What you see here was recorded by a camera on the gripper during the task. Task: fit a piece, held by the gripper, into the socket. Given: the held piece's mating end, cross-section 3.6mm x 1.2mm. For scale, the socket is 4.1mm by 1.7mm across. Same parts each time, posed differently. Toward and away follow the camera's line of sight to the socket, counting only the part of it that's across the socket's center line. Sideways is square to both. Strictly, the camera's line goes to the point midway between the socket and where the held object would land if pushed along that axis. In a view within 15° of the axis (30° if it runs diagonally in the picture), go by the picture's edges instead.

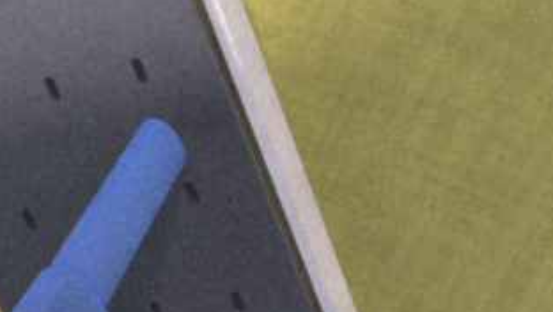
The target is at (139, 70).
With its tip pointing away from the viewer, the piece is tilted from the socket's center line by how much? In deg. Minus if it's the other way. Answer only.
1

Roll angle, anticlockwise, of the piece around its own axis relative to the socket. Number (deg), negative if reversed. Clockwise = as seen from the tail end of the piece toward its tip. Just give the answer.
0

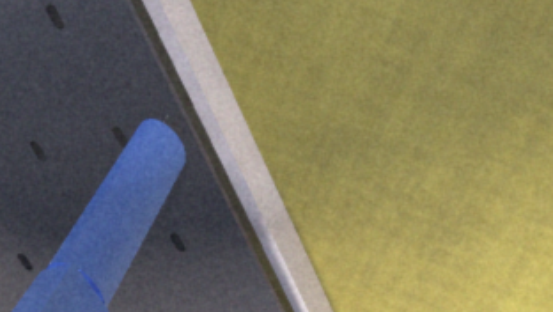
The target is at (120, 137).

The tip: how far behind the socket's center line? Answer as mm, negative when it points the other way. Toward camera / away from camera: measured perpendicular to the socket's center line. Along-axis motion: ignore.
-9

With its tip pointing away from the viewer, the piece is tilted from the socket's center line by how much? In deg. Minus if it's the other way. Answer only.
5

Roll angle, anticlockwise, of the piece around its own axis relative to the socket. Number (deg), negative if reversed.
5

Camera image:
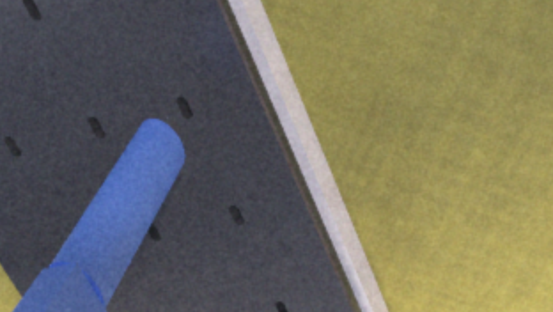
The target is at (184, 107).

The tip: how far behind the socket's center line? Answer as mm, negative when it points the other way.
0

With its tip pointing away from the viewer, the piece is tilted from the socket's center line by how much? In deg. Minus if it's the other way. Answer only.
0

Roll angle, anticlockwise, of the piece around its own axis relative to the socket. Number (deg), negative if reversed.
0
